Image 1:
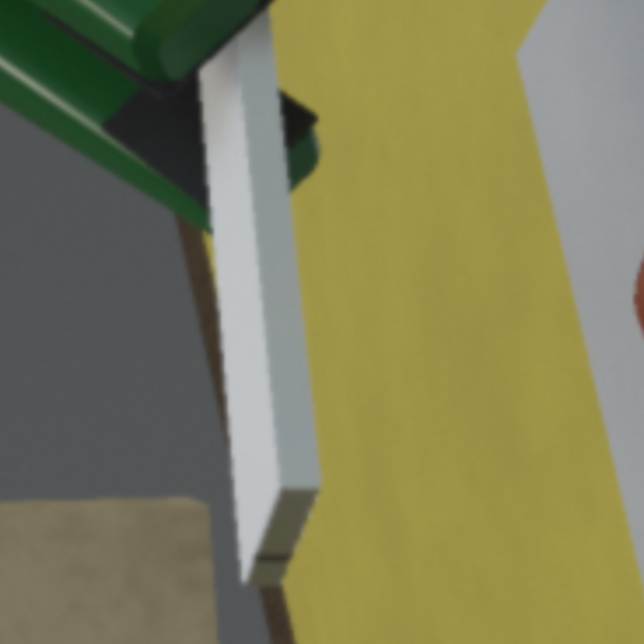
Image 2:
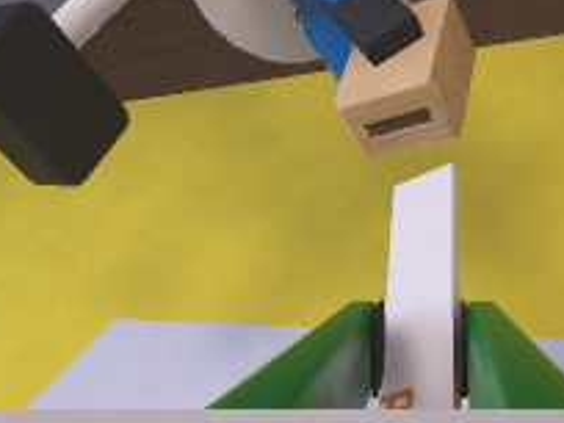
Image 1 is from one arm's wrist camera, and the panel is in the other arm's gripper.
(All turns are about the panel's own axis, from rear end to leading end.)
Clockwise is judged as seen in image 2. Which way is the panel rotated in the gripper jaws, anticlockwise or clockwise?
Anticlockwise
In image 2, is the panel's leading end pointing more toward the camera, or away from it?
Away
